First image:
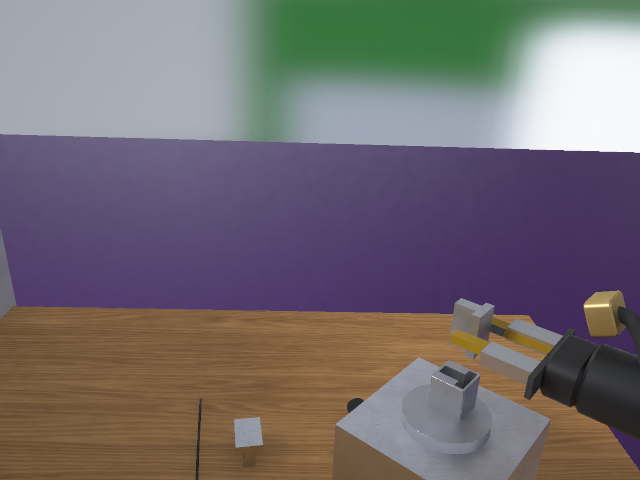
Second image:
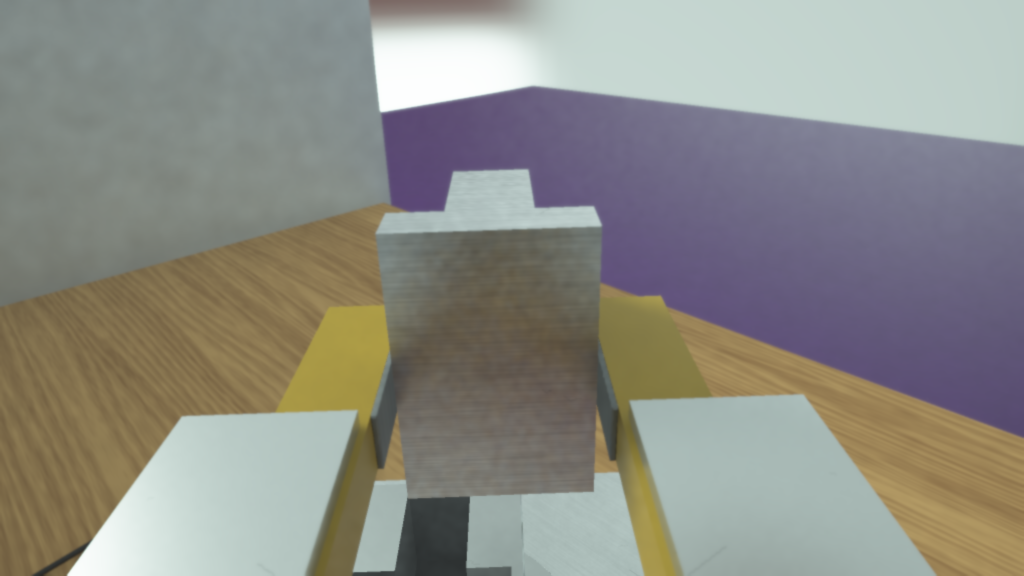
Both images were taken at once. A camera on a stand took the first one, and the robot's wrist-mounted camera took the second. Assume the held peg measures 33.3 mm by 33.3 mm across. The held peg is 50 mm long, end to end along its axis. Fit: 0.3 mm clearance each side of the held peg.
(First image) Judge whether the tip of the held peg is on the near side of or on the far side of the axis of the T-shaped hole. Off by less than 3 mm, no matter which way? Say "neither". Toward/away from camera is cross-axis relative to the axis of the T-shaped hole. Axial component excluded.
Far side
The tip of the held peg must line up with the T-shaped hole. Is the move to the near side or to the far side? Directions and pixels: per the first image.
Near side
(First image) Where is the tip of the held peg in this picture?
[465, 346]
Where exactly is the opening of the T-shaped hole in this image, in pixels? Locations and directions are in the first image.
[456, 374]
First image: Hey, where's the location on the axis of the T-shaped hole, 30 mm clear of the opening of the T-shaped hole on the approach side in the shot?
[459, 351]
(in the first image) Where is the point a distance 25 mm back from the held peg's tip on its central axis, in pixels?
[469, 326]
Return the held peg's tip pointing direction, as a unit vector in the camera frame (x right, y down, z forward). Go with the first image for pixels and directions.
[-0.03, 0.92, 0.39]
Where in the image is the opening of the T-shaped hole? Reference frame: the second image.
[433, 543]
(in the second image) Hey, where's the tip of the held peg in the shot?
[500, 436]
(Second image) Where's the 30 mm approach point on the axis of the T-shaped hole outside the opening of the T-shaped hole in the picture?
[421, 432]
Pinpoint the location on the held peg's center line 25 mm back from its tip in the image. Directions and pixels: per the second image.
[495, 328]
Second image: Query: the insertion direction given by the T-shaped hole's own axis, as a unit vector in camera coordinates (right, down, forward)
[0.03, 0.91, 0.42]
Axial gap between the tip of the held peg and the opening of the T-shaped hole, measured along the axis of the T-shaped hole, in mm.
28 mm
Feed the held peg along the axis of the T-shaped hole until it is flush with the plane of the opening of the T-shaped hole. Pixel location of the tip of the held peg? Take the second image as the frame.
[505, 539]
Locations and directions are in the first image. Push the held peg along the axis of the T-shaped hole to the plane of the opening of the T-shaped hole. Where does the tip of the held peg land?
[462, 368]
